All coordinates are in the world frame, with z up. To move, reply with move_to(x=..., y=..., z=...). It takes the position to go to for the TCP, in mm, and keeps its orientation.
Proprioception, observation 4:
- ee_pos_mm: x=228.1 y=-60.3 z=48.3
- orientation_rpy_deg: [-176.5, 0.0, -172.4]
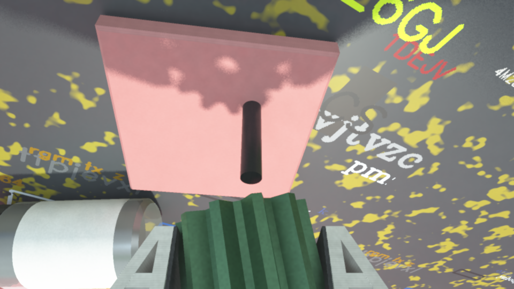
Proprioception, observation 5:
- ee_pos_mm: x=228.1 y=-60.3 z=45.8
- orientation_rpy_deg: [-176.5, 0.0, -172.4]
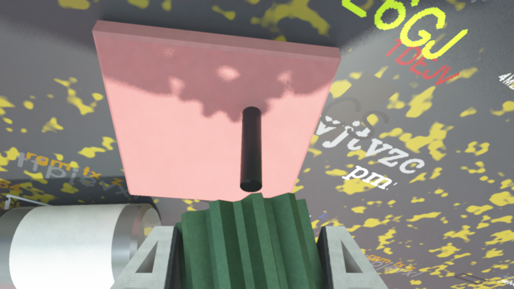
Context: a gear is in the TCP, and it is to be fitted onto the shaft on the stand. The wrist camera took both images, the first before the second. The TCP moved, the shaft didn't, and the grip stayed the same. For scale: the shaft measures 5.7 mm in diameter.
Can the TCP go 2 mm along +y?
move_to(x=228.1, y=-58.3, z=45.8)

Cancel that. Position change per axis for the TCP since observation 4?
x=0.0 y=0.0 z=-2.5
